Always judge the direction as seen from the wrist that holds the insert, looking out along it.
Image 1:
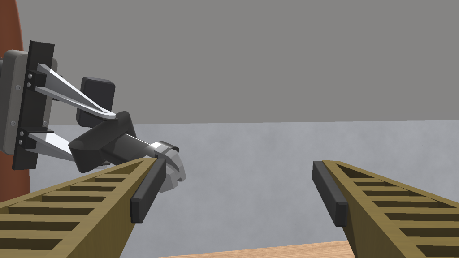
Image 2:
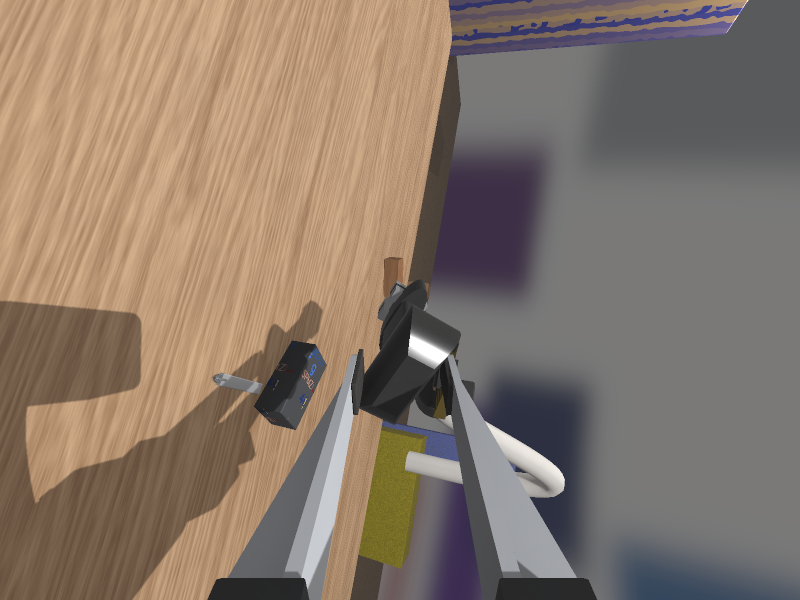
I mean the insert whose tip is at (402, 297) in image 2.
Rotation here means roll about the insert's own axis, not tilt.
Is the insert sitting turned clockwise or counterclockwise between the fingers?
Clockwise
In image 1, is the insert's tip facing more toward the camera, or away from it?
Toward
